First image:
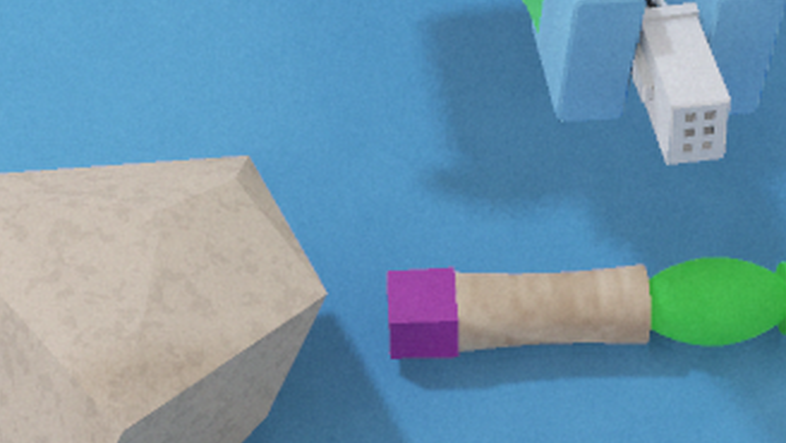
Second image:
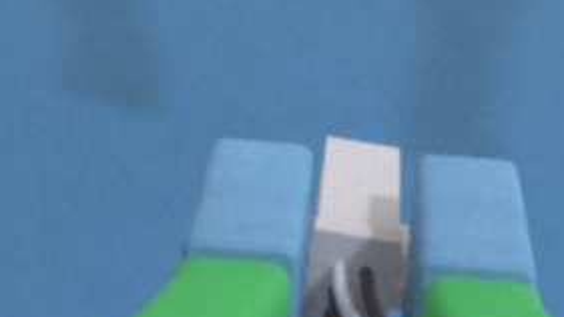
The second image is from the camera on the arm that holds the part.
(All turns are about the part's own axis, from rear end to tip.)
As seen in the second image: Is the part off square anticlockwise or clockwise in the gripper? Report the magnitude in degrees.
clockwise, 6 degrees
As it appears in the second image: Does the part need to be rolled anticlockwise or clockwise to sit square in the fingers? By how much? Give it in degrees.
anticlockwise, 6 degrees
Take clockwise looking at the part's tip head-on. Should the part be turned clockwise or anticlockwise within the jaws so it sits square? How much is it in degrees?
clockwise, 6 degrees
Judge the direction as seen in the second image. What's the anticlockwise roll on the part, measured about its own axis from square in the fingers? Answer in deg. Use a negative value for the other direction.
-6
